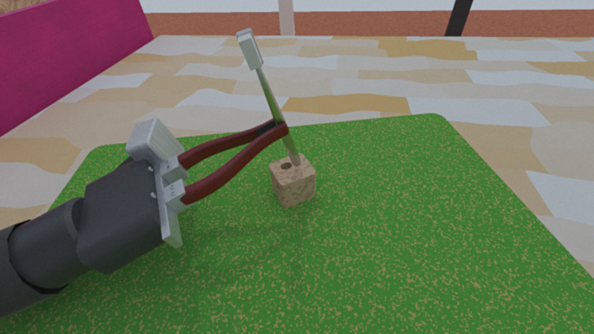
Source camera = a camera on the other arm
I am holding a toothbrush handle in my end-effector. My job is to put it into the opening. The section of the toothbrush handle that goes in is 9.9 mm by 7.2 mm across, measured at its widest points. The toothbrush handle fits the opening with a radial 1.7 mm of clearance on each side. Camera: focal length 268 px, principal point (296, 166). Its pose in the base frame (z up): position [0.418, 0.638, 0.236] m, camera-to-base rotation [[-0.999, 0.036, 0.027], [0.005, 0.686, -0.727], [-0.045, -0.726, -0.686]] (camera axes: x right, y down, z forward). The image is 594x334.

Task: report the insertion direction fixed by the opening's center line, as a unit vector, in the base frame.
[0.00, 0.00, -1.00]

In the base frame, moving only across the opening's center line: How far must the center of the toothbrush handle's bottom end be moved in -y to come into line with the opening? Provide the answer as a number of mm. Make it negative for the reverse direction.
3.8

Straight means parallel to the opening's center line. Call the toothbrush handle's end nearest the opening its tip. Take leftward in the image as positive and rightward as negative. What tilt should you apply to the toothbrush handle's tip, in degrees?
13°

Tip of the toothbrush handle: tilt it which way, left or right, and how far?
13° to the left

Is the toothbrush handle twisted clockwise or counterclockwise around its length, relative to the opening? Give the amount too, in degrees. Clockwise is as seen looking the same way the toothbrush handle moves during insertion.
Hard to tell from this view: probably between 30° clockwise and 8° counterclockwise. A closer look or another angle would help.

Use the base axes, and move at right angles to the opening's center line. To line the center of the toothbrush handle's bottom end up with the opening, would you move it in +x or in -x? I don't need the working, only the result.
+x

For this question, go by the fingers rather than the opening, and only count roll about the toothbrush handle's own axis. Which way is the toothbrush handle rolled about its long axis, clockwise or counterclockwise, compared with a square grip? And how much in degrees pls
Can't tell exactly from this view: somewhere between 46° clockwise and 8° clockwise. I'd look again from closer, or from another side.

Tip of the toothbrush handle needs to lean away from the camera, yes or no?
No

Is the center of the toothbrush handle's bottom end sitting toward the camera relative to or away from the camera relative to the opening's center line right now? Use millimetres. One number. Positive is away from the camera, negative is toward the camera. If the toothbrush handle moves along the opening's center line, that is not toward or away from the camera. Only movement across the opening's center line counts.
-4.6

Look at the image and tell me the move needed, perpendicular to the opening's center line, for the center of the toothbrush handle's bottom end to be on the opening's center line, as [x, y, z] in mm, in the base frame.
[12.8, -3.8, 0.0]

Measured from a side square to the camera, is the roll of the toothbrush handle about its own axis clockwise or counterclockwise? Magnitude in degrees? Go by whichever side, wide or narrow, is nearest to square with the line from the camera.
Can't tell exactly from this view: probably between 40° clockwise and 2° clockwise. I'd look again from closer, or from another side.

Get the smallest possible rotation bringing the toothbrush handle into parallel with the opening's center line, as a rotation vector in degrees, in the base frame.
[6, -13, 0]

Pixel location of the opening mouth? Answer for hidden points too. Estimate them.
(286, 165)

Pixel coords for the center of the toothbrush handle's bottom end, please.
(297, 164)

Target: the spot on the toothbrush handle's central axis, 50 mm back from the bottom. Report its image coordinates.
(283, 130)

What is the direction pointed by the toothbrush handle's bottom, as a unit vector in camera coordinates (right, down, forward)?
[0.26, 0.63, 0.73]

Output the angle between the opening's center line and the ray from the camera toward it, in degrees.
47°

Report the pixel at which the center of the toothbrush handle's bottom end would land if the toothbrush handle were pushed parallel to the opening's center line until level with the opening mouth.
(297, 167)
